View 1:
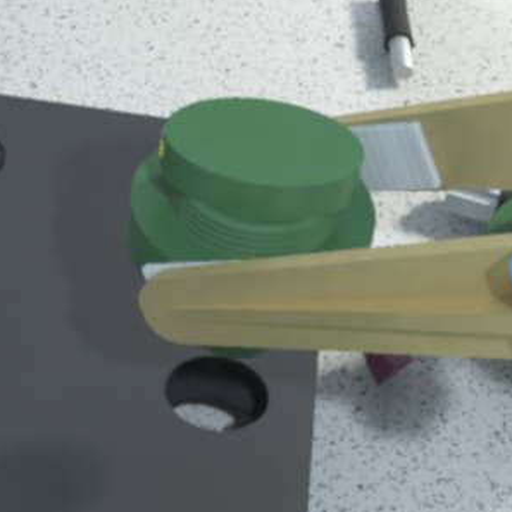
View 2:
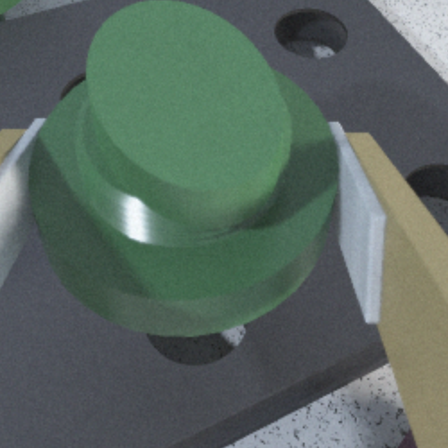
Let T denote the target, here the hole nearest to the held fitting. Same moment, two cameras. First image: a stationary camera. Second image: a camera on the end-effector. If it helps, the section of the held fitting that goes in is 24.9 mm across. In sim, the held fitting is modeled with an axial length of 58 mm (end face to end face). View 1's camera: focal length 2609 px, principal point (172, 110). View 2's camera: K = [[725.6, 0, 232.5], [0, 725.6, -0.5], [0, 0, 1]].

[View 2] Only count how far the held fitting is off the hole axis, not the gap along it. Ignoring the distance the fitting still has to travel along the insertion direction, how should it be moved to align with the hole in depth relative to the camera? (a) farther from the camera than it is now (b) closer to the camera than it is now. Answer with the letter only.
a

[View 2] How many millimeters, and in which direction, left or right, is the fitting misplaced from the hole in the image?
1.4 mm, left

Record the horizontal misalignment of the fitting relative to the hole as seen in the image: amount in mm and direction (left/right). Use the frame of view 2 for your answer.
1.4 mm left
